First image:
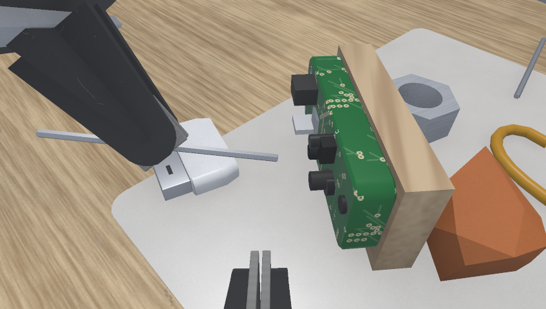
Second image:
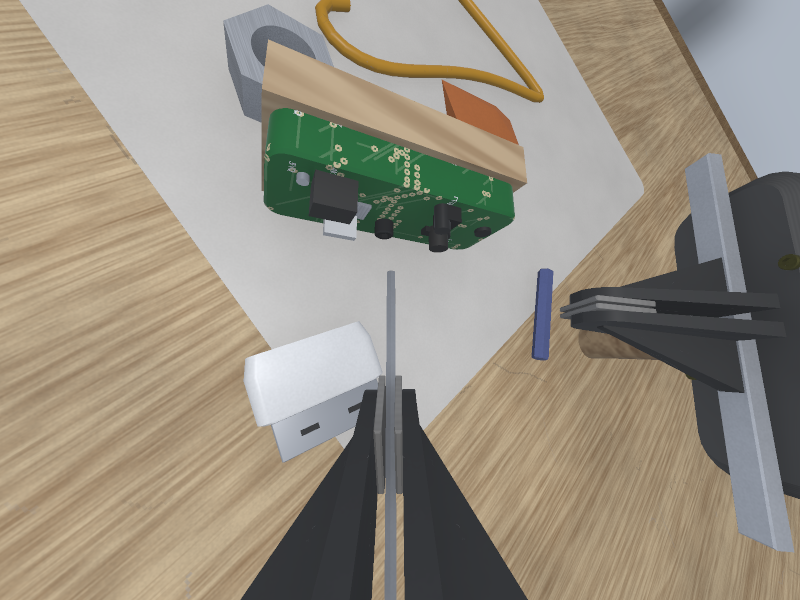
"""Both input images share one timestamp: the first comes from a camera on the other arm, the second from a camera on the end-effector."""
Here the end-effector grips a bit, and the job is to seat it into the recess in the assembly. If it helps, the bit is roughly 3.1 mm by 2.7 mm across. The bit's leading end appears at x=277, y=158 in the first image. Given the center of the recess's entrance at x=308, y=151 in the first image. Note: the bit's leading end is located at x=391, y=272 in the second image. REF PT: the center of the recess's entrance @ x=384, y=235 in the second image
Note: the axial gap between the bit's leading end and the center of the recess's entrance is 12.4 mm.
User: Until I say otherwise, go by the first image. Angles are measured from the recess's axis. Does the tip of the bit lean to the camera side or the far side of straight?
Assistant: It leans to the far side, by 4°.
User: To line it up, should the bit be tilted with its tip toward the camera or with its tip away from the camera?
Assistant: Tilt it 4° with its tip toward the camera.
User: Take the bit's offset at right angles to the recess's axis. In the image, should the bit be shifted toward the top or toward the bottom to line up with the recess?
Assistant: Toward the top
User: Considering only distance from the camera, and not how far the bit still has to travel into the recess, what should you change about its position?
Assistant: Move it farther from the camera
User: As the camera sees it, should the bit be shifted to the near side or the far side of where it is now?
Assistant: the far side
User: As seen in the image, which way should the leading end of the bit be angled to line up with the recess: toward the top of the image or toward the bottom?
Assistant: top
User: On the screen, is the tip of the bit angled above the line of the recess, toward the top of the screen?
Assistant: No
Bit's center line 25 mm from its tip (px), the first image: x=211, y=151
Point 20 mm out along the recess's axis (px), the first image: x=257, y=154
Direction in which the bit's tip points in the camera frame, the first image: [0.98, 0.10, 0.15]
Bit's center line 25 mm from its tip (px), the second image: x=390, y=347
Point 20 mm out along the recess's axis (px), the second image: x=383, y=293
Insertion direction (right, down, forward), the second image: [0.00, -0.98, 0.22]
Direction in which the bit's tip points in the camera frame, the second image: [-0.01, -0.92, 0.38]
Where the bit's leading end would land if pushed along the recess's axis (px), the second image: x=391, y=237
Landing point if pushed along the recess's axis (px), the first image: x=309, y=156
